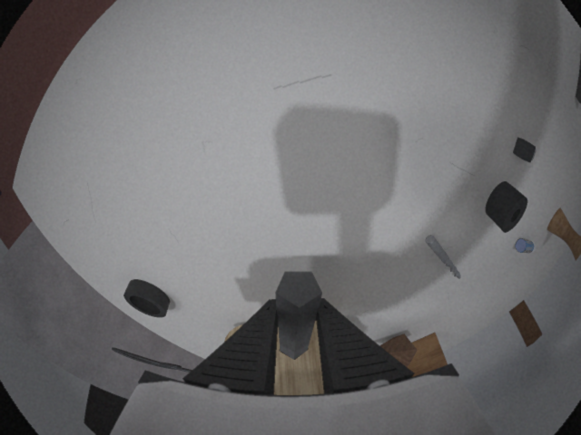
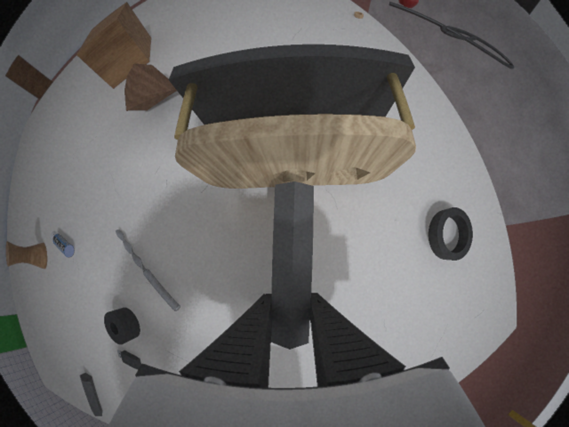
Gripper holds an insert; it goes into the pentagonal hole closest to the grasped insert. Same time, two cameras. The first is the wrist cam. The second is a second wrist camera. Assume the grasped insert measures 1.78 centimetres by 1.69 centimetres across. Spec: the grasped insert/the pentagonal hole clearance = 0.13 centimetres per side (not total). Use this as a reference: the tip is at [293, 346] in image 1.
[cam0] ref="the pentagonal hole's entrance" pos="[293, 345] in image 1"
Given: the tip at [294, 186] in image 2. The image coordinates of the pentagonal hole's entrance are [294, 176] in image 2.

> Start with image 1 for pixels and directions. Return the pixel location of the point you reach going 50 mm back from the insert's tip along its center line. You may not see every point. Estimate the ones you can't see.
[296, 315]
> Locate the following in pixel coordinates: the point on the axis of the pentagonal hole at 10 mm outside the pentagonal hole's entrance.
[293, 341]
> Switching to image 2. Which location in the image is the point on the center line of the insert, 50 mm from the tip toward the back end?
[291, 294]
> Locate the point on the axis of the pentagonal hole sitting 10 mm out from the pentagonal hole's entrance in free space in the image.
[294, 195]
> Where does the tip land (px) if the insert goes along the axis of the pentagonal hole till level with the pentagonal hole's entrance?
[293, 174]
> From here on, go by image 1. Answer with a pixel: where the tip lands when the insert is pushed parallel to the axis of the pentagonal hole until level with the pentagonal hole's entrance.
[293, 349]
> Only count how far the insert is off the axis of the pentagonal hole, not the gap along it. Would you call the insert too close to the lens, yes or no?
Yes
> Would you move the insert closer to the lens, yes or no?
No
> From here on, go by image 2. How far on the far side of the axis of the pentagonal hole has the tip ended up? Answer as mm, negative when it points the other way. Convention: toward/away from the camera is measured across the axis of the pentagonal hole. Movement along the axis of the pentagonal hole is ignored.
-3
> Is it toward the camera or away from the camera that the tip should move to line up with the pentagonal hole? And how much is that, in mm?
Away, 3 mm
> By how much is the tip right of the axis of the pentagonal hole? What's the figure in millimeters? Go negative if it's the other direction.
0
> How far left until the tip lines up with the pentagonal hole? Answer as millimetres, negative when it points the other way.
0
